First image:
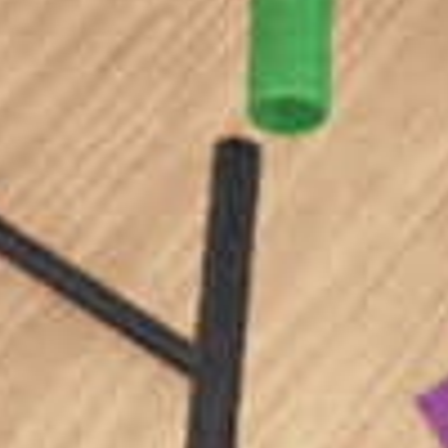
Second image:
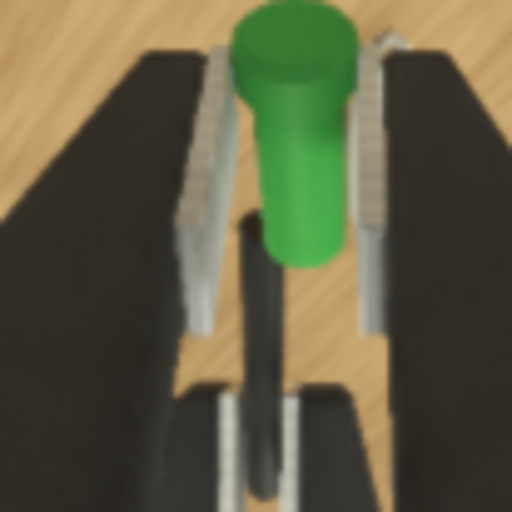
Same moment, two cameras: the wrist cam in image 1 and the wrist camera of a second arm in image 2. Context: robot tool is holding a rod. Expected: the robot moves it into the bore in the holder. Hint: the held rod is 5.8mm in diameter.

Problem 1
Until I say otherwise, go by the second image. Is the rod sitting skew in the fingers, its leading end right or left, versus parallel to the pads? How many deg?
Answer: 5 degrees right
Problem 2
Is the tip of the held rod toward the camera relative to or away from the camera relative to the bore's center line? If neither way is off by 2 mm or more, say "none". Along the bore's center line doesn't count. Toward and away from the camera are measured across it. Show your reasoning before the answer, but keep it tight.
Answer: The second image: leading end at (261, 224), bore at (305, 237)
The first image: leading end at (238, 146), bore at (287, 116)
Let g be the gap along the axis, d the offset away from the second image's camera, and s the offset to the right in the second image
s ≈ -5.0 mm
In the second image it looks -1.8 mm out along the axis: 0.62 g - 0.79 d - 0.02 s = -1.8
In the first image it looks 3.3 mm out along the axis: 0.87 g + 0.49 d + 0.08 s = 3.3
Solving: g = 2.0 mm, d = 4.0 mm
So: Away
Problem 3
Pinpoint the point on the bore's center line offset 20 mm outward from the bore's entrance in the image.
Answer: (310, 335)
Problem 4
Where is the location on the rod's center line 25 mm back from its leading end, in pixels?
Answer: (263, 343)
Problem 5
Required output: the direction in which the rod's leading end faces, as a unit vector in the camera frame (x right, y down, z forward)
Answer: [0.05, -0.69, -0.72]
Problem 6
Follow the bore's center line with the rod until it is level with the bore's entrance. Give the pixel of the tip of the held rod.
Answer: (260, 214)
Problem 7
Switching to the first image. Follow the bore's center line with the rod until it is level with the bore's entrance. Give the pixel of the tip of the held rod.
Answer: (238, 130)
